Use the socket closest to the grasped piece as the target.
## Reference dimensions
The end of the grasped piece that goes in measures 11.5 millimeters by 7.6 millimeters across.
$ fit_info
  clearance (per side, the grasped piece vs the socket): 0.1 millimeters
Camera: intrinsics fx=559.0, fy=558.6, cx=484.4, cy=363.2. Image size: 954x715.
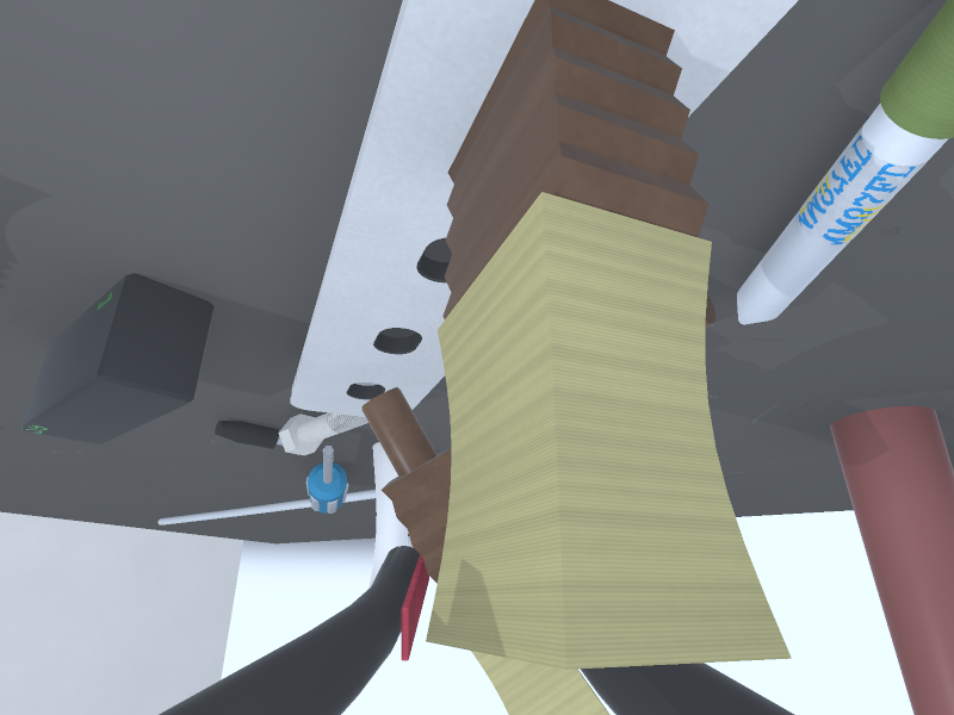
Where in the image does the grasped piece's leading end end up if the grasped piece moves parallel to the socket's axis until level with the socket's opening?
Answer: (386, 330)
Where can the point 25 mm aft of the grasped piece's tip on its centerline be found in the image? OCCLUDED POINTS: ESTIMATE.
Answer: (449, 521)
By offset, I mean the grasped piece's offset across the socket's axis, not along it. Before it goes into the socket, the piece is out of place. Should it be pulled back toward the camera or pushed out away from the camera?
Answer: Pushed out
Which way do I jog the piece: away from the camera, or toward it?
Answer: away
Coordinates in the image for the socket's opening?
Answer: (397, 341)
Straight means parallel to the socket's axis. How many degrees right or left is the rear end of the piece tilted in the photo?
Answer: 32.7° right.
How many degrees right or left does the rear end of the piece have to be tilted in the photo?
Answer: 32.7° left.
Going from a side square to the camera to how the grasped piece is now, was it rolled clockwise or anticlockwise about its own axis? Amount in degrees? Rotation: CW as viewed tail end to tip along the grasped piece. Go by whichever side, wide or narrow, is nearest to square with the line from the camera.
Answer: Anticlockwise, 1.2°
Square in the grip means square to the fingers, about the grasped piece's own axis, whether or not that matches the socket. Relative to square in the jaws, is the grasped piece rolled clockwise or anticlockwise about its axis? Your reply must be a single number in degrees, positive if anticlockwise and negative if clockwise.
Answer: -7.2
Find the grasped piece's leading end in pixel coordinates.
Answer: (380, 398)
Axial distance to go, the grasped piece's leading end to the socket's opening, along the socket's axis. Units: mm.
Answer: 14 mm
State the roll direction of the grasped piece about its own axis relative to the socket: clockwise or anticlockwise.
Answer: Anticlockwise
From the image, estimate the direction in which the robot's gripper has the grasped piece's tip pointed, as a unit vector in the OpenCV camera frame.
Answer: [-0.50, -0.86, 0.08]
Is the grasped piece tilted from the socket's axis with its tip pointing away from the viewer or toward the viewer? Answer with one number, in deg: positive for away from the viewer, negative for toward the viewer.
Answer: -11.9
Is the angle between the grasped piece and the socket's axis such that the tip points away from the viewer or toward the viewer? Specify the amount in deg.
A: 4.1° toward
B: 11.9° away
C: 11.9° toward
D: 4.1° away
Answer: C
